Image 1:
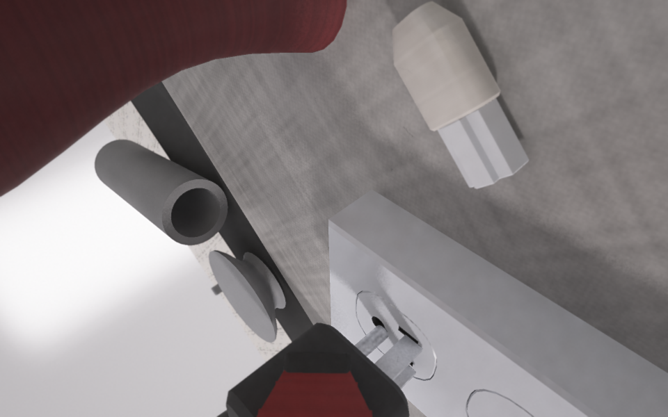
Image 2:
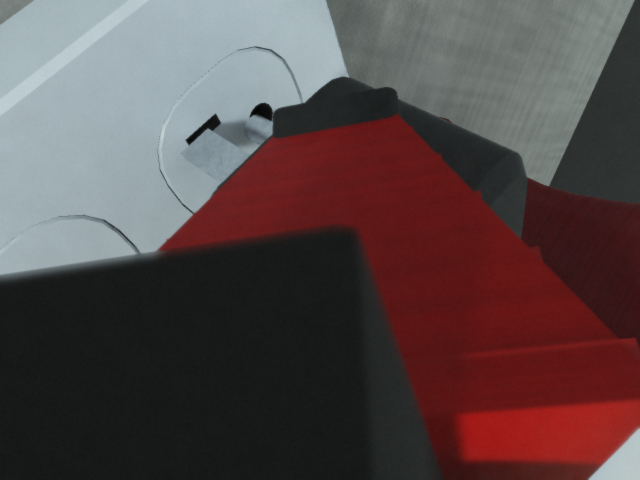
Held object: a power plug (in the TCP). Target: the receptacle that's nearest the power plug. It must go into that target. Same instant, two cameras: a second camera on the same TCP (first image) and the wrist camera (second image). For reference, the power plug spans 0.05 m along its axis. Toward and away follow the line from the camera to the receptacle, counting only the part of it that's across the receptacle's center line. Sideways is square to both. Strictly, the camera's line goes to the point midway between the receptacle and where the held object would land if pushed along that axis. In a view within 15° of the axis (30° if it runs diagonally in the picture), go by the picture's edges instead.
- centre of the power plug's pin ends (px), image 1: [397, 343]
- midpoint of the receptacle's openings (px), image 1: [392, 335]
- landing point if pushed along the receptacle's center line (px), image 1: [399, 341]
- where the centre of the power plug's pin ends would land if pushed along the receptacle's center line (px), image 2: [228, 145]
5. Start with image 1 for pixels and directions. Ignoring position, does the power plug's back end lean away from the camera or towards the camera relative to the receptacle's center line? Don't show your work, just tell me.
towards
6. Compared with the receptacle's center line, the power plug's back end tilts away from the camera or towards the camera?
towards
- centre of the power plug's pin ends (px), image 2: [230, 147]
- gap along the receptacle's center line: 0.6 mm
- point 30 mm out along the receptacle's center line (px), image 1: [321, 405]
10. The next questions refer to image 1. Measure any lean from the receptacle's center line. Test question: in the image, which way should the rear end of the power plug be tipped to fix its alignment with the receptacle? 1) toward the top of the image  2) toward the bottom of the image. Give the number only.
2
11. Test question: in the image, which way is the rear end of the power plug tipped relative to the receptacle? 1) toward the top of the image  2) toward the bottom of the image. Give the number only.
1
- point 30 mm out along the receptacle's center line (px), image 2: [357, 206]
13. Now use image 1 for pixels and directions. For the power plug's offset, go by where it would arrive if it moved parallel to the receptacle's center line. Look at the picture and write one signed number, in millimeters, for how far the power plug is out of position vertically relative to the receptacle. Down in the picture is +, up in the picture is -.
+2.6 mm
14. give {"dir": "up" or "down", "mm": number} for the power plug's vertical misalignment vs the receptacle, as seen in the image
{"dir": "down", "mm": 2.6}
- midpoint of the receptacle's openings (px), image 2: [238, 137]
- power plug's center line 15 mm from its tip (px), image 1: [364, 374]
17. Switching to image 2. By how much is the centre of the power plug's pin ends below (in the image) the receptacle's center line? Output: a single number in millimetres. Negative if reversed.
2.3
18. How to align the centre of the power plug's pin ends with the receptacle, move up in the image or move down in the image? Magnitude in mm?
up, 2.3 mm
